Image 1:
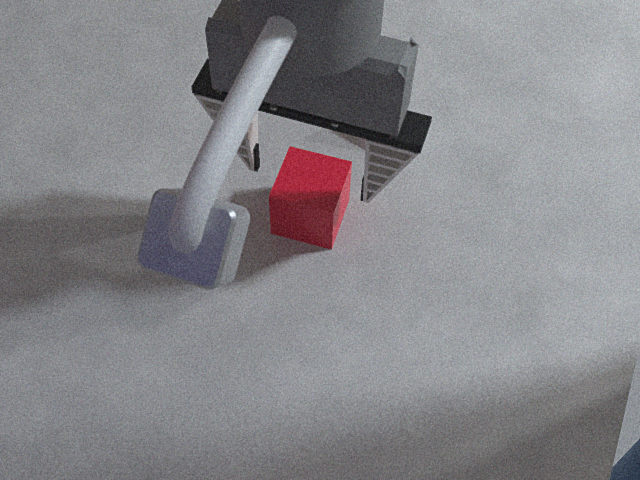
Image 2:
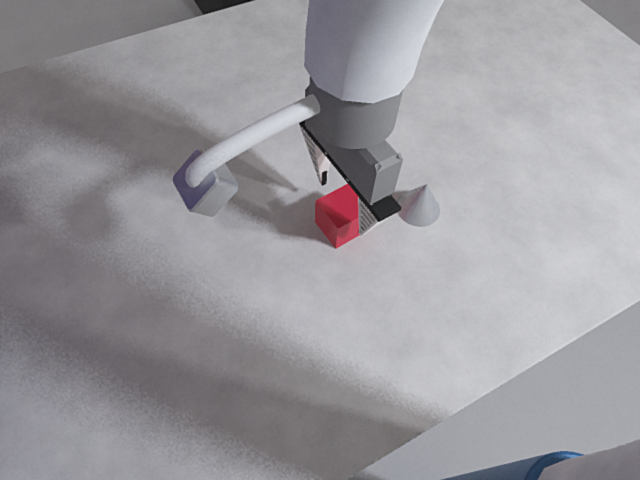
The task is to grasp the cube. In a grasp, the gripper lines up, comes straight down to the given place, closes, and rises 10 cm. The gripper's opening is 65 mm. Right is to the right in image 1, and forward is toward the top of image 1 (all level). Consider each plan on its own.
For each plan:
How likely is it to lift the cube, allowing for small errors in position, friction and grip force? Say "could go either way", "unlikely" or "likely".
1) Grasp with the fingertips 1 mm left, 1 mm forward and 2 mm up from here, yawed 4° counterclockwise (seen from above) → could go either way
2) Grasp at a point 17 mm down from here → likely
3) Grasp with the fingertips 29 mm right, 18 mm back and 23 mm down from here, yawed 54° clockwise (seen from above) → unlikely
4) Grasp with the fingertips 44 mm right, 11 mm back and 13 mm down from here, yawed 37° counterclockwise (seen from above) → unlikely
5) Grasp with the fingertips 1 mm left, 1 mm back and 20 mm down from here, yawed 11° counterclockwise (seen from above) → likely
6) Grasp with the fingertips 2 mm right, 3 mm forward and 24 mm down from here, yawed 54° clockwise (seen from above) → likely
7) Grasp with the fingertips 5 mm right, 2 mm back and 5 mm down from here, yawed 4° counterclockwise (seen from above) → likely
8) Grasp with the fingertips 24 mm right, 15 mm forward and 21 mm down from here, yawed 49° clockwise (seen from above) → unlikely
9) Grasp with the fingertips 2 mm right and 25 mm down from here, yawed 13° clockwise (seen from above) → likely
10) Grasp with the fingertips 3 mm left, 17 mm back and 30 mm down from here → likely
